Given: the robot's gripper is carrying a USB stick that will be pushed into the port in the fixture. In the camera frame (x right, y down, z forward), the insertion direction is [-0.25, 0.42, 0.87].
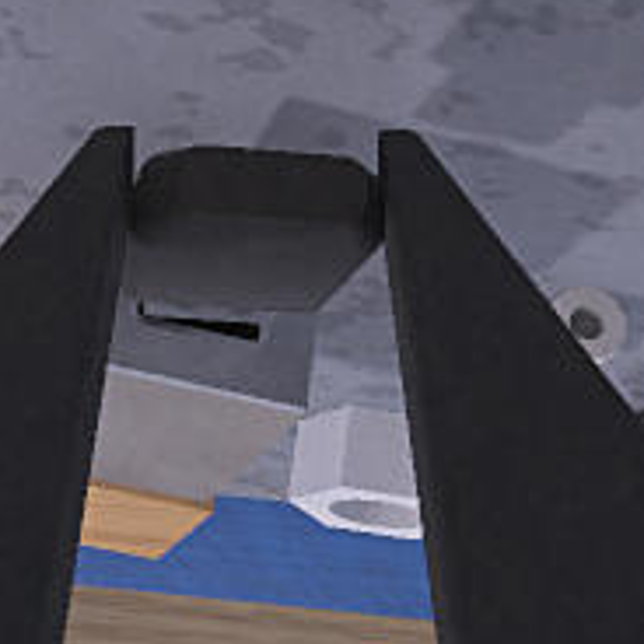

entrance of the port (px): (201, 306)
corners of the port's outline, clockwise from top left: (144, 269), (265, 297), (258, 343), (136, 314)
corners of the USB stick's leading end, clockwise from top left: (147, 269), (271, 278), (269, 324), (143, 315)
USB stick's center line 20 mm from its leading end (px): (235, 249)
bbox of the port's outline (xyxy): [136, 269, 265, 343]
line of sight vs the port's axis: 22.6 degrees
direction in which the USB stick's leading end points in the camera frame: [-0.13, 0.31, 0.94]
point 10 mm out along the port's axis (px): (227, 272)
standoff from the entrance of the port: 2.9 mm
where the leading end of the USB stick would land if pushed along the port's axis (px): (201, 306)
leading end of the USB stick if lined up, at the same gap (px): (208, 296)
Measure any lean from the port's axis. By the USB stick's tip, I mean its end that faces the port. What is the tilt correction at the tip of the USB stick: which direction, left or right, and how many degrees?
Left, 6.8°
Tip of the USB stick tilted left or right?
Right
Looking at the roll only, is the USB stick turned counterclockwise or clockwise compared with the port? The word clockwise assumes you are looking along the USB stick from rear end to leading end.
counterclockwise
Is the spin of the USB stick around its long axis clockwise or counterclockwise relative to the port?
counterclockwise
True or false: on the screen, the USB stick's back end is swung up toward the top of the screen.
False
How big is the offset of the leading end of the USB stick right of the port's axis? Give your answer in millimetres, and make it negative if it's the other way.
0.0
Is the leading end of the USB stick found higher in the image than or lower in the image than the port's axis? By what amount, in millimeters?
0.0 mm
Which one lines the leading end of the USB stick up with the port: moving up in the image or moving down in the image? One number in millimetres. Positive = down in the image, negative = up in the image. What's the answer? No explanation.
0.0
